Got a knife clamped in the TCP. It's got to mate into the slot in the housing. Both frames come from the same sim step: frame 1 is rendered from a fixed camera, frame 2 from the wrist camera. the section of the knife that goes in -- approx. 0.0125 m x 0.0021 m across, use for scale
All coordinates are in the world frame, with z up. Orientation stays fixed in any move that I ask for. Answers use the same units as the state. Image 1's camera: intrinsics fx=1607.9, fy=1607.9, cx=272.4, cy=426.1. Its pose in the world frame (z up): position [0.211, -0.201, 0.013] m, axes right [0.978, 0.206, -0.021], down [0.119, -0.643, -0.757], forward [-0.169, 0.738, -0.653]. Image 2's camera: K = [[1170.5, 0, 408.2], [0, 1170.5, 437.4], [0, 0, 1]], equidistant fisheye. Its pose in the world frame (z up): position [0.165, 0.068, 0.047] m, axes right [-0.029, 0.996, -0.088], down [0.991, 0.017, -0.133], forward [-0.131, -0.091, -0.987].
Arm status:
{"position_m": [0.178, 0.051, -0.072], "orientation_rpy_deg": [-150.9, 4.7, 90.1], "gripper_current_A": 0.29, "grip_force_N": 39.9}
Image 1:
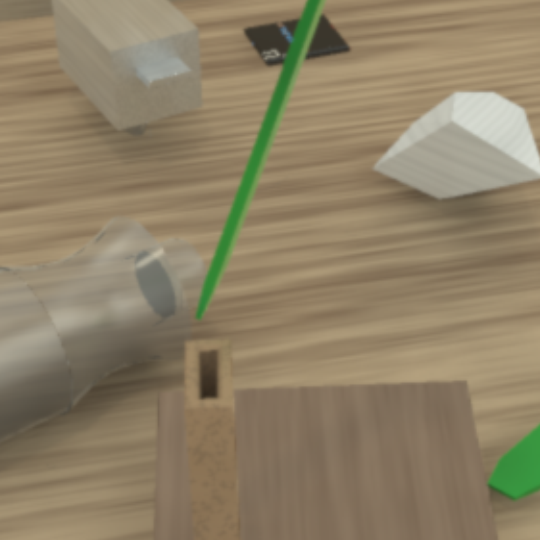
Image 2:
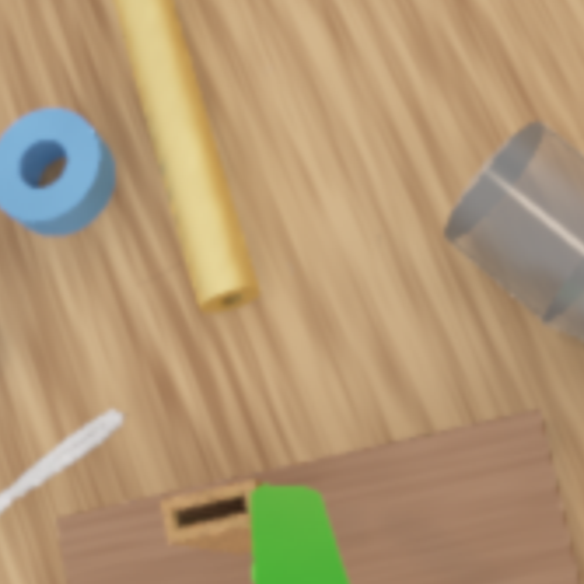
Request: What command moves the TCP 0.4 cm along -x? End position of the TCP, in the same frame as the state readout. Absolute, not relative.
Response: [0.174, 0.051, -0.072]

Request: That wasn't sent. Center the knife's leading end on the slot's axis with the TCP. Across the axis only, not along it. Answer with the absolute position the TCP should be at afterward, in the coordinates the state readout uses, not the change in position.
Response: [0.182, 0.037, -0.072]
